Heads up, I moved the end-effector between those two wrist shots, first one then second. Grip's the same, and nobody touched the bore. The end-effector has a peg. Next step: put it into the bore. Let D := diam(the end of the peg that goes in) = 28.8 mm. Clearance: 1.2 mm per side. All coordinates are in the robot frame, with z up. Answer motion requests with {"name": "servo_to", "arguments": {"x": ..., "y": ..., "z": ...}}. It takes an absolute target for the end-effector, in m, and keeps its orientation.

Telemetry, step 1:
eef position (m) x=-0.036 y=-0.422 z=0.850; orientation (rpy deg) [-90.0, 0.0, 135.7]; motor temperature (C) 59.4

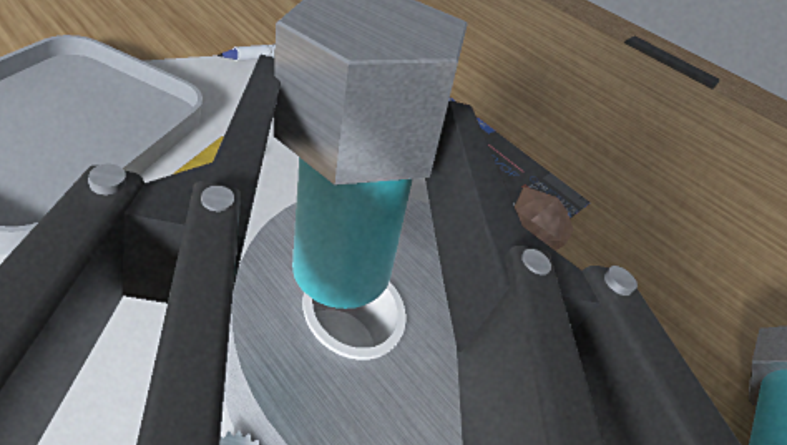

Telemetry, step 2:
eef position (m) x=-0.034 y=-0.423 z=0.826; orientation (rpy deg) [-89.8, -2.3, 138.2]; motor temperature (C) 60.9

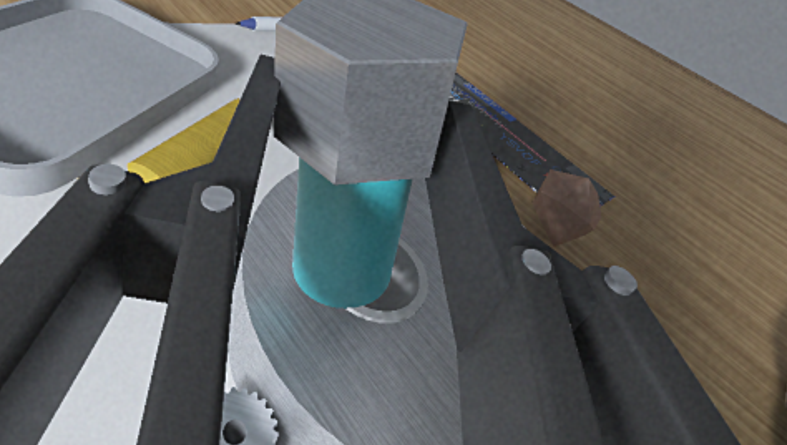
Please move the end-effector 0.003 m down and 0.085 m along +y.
{"name": "servo_to", "arguments": {"x": -0.034, "y": -0.338, "z": 0.823}}
